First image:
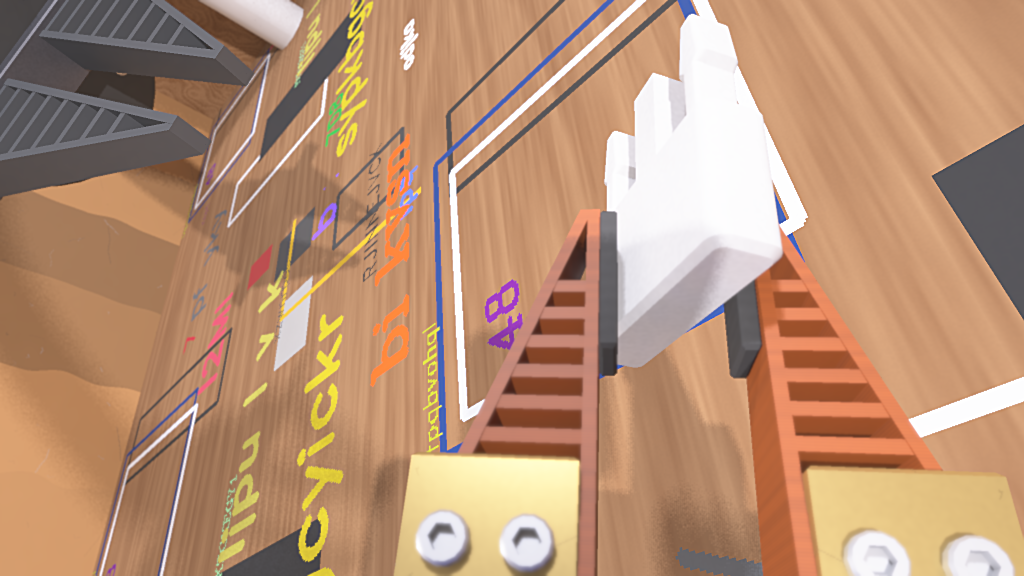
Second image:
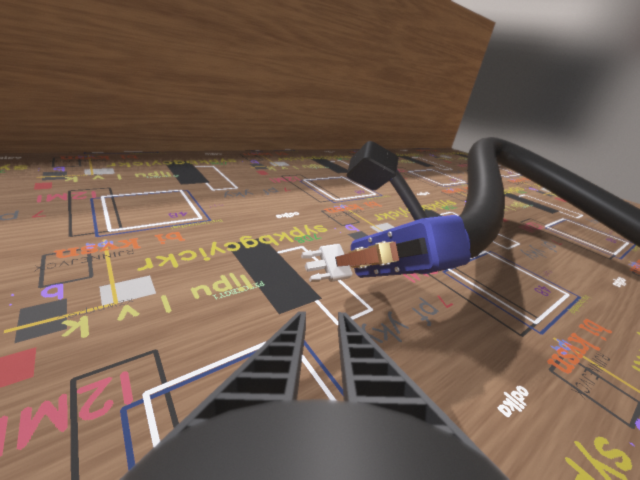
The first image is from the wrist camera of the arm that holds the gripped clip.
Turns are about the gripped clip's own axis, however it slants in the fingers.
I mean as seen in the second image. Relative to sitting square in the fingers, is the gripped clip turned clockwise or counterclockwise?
Counterclockwise
